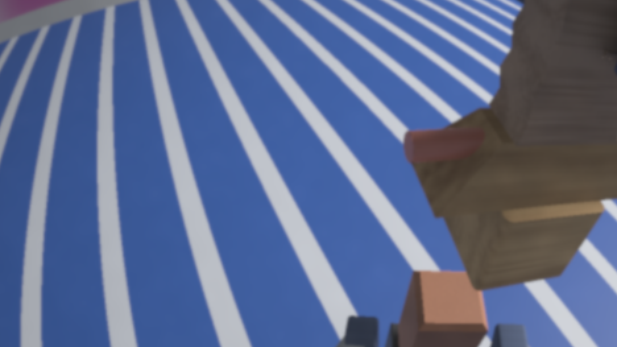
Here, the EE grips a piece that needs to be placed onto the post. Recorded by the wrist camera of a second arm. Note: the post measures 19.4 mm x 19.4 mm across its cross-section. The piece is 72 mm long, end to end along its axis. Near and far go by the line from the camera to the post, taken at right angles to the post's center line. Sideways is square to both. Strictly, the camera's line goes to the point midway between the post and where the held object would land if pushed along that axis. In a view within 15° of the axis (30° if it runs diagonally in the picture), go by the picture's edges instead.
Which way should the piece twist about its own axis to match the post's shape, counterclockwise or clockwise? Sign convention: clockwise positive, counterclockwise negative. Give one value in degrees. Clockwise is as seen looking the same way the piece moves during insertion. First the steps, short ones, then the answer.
Across its leading end, its midline runs from (455, 249) to (543, 236)
Matched to the post, that would run from (453, 240) to (546, 245)
So it's rolled about 13° counterclockwise
Answer: 13

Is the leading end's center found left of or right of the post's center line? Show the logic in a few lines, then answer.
Leading end at (501, 242), post at (451, 297)
Gap along the axis ≈ 24.9 mm
Pushed straight on, it lands at (474, 298)
Its miss has a component of 21.2 px right
Scale that way ≈ 3.63 px/mm
Offset = 21.2 / 3.63 = 5.8 mm
Answer: right

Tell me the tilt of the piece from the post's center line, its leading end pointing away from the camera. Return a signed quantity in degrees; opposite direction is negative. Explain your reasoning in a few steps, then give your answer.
Leading end at (501, 242)
50 mm back along its center line: (583, 55)
If it were straight, that would be at (583, 55)
The difference has a component of 0.0 px toward the camera
At about 2.17 px/mm, that's 0.0 / 2.17 = 0.0 mm
Its back end leans asin(0.0 / 50) = 0° that way
Answer: 0

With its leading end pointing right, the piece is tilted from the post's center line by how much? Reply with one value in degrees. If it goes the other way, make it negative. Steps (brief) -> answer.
Leading end at (501, 242)
50 mm back along its center line: (583, 55)
If it were straight, that would be at (583, 55)
The difference has a component of 0.0 px right
At about 6.13 px/mm, that's 0.0 / 6.13 = 0.0 mm
Its back end leans asin(0.0 / 50) = 0° that way
Answer: 0

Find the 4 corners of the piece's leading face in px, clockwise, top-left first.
(439, 210), (523, 201), (563, 276), (474, 293)

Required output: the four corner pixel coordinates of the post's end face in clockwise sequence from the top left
(420, 271), (475, 273), (483, 323), (424, 322)

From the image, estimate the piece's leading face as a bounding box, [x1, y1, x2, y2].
[439, 201, 563, 293]

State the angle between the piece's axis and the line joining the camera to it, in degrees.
43°
